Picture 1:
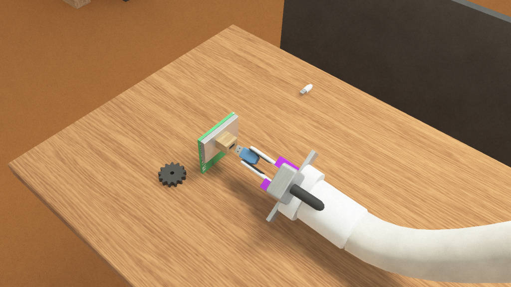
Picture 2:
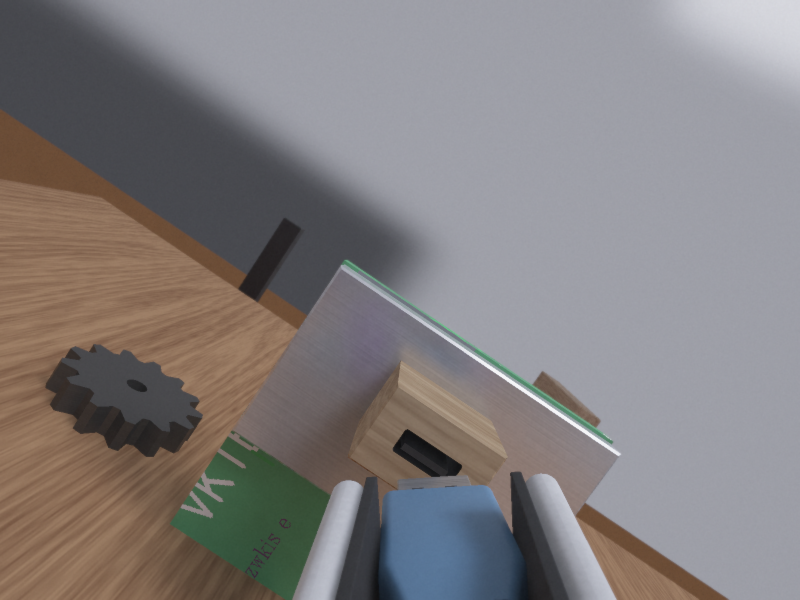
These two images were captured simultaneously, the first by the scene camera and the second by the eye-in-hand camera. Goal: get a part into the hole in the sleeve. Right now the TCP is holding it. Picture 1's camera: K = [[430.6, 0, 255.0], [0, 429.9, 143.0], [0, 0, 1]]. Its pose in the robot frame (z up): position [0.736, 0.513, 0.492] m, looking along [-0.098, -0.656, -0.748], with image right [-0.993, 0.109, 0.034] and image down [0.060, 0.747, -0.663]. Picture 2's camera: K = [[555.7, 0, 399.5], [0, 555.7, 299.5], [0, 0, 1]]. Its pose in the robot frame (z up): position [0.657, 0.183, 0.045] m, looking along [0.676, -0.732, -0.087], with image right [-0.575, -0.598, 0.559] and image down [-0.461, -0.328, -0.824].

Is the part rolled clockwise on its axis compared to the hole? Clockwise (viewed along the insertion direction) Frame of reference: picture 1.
no
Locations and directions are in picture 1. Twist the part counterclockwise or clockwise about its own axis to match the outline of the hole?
clockwise
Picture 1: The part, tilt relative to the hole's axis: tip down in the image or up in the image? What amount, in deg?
down, 2°
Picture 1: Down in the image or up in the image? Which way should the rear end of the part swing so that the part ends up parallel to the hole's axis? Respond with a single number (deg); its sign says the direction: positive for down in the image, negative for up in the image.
2
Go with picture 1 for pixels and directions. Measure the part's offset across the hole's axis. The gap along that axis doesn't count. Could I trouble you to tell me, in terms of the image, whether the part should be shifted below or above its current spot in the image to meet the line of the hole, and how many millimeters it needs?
Below, 0.9 mm
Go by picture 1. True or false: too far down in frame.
False
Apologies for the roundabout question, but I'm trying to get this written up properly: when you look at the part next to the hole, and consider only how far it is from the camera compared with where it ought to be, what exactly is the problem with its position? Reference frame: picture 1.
It's too far from the camera
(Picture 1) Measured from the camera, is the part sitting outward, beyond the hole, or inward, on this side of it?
Outward
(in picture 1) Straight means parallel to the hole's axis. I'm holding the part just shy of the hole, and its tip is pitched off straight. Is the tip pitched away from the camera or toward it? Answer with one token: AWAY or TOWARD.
AWAY
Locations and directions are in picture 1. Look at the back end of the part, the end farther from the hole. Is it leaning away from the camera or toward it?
Toward it
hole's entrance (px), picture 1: [232, 146]
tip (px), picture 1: [236, 148]
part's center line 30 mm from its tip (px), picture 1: [252, 157]
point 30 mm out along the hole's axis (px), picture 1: [247, 156]
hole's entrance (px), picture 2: [427, 458]
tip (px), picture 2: [433, 489]
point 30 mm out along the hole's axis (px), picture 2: [432, 545]
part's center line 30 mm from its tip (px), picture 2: [451, 584]
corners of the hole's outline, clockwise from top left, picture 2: [406, 427], [463, 466], [447, 487], [391, 450]
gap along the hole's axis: 6.7 mm
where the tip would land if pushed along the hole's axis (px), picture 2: [431, 474]
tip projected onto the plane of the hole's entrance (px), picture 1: [233, 146]
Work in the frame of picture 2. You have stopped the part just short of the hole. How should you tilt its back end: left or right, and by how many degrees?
Left, 2°
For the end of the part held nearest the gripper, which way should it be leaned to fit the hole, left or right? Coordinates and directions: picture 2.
left
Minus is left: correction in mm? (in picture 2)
-0.6 mm
